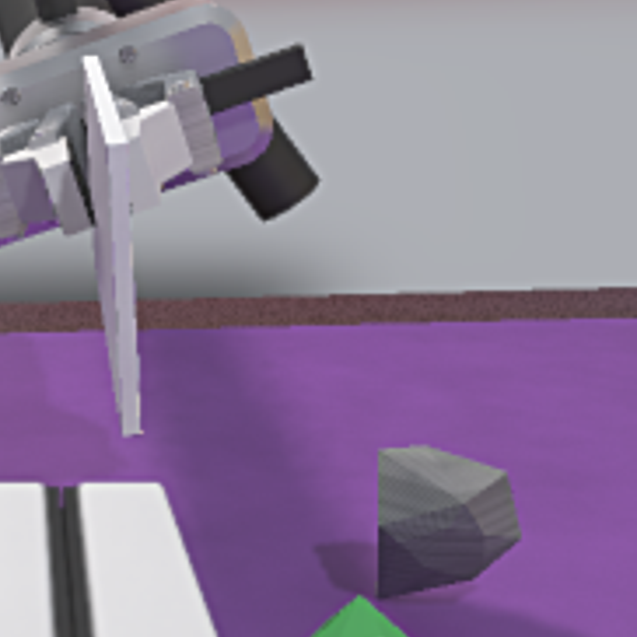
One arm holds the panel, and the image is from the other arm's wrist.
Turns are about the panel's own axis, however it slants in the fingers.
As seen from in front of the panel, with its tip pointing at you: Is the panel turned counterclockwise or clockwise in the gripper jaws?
clockwise

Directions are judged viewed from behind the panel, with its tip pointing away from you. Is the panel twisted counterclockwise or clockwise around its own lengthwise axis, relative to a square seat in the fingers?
counterclockwise

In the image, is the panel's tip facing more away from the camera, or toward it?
toward

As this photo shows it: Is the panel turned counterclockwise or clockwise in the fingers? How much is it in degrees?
15.6° clockwise
